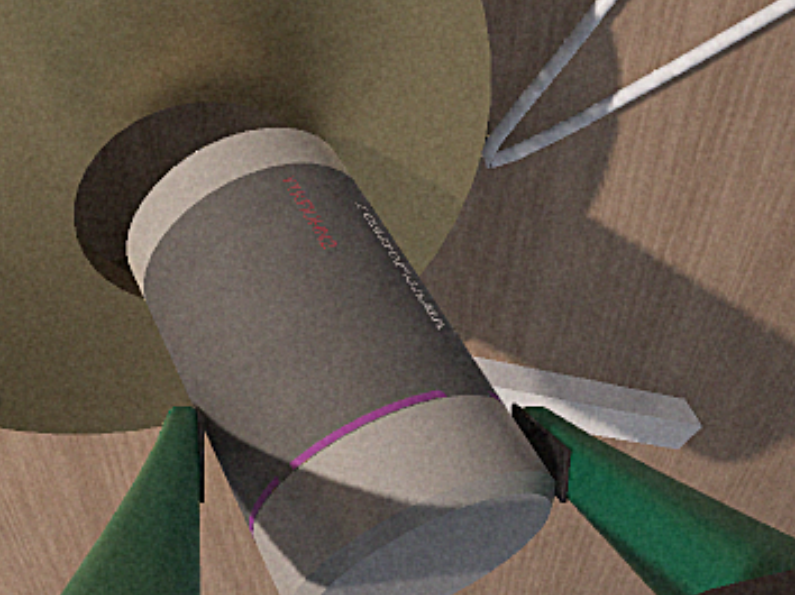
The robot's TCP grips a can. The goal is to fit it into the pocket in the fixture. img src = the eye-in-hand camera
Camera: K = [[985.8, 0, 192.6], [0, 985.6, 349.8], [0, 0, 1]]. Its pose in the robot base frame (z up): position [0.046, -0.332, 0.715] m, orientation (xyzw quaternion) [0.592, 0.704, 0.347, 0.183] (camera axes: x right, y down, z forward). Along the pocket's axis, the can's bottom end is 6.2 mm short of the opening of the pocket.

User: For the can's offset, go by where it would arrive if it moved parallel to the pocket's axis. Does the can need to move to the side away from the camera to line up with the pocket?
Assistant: Yes

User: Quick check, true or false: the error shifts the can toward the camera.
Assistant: True

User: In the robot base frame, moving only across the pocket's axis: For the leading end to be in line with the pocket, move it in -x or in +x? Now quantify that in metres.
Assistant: 0.0049 m +x

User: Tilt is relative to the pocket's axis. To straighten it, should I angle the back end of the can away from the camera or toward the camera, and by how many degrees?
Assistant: Toward the camera, 11 degrees

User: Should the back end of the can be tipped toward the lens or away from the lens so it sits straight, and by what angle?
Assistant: Toward the lens, 11°

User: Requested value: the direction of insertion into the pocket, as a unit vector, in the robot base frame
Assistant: [0.00, 0.00, -1.00]

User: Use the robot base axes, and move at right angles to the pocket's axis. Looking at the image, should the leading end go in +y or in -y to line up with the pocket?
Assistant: -y

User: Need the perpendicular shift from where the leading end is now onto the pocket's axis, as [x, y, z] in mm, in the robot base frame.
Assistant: [4.9, -4.0, 0.0]
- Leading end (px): (232, 212)
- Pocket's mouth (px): (198, 211)
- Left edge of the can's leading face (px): (137, 254)
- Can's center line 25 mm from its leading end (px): (292, 319)
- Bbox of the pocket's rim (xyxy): [74, 102, 319, 303]
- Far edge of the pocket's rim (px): (223, 297)
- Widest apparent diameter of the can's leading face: 210 px
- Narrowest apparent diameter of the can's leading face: 130 px
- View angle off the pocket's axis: 39°
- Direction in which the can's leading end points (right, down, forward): [-0.36, -0.76, 0.54]
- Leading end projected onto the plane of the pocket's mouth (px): (226, 191)
